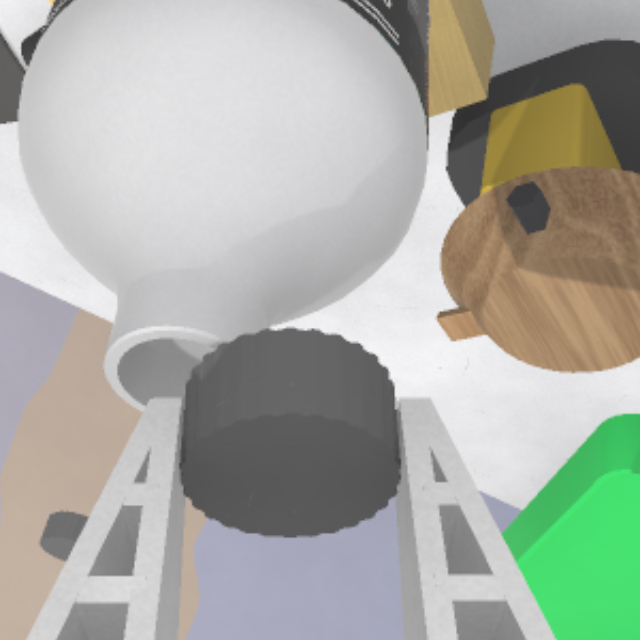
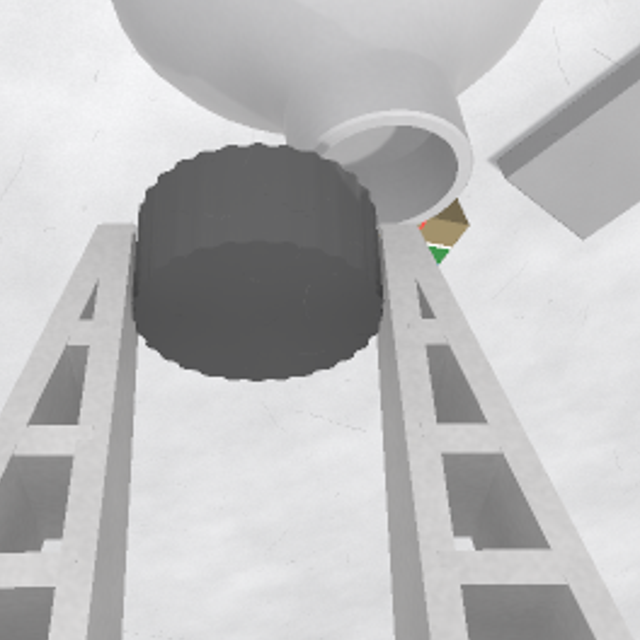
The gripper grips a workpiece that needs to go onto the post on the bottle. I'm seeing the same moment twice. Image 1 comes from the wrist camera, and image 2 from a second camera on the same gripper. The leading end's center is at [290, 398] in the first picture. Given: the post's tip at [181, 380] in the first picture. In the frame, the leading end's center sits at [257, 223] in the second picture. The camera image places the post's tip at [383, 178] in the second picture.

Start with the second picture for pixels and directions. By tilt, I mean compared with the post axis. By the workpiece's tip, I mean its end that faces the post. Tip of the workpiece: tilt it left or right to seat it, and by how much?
Left by 5°

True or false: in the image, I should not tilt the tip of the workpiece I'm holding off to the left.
False

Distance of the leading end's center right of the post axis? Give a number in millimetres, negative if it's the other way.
-16.3

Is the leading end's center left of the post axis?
Yes

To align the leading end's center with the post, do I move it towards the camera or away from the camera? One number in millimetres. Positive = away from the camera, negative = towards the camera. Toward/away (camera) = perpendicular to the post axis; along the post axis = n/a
0.0
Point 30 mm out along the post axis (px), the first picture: [146, 565]
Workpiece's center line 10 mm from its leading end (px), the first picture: [290, 456]
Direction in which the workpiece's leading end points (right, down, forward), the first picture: [-0.01, -0.79, 0.62]
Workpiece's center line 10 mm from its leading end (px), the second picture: [257, 289]
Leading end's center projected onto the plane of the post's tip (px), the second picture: [254, 200]
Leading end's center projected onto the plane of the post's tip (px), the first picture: [292, 376]
